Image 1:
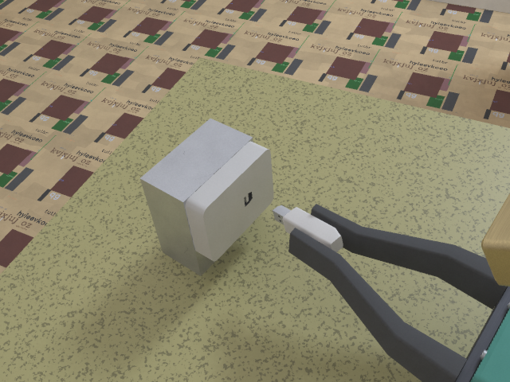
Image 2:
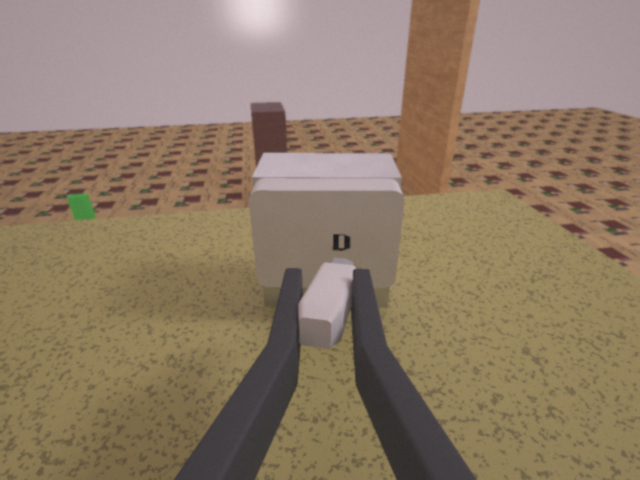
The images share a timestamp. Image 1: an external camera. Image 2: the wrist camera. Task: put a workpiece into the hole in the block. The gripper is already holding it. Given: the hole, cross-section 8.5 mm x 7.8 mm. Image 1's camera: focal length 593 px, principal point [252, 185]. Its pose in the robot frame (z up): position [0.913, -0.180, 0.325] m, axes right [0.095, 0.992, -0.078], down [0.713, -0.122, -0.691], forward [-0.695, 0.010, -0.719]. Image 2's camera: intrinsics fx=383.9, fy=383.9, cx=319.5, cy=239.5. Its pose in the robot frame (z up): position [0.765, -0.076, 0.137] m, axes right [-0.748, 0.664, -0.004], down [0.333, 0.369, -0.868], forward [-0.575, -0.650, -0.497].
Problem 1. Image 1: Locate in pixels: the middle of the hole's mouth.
[248, 198]
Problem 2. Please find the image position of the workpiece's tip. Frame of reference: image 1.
[277, 211]
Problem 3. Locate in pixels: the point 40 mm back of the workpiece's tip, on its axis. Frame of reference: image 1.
[324, 238]
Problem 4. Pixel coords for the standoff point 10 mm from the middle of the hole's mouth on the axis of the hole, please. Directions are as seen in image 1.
[261, 205]
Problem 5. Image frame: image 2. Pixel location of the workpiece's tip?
[343, 267]
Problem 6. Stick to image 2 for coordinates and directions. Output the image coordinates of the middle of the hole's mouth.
[341, 242]
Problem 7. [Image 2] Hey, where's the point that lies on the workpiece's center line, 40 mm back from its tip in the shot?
[322, 316]
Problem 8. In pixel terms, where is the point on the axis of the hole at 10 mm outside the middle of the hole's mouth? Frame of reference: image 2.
[342, 254]
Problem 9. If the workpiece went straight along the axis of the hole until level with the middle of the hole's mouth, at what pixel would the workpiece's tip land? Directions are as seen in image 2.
[341, 238]
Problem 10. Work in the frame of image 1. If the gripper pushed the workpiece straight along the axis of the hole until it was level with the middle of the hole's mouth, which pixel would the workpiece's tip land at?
[248, 196]
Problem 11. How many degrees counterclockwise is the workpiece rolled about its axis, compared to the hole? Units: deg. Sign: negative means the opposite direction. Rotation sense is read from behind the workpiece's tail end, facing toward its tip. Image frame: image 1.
0
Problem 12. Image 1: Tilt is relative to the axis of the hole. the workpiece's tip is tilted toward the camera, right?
no
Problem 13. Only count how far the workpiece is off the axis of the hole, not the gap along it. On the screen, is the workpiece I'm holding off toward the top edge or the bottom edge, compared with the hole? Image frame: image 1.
top
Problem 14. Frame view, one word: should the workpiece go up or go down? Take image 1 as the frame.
down
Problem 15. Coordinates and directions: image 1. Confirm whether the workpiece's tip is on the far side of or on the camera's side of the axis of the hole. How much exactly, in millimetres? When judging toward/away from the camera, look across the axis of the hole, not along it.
camera's side, 1.6 mm
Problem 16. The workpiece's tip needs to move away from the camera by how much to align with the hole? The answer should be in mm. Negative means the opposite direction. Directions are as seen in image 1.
1.6
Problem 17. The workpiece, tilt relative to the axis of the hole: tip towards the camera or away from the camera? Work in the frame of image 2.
away
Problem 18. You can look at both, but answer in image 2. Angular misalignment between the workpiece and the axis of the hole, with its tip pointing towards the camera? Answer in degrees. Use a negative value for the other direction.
-14
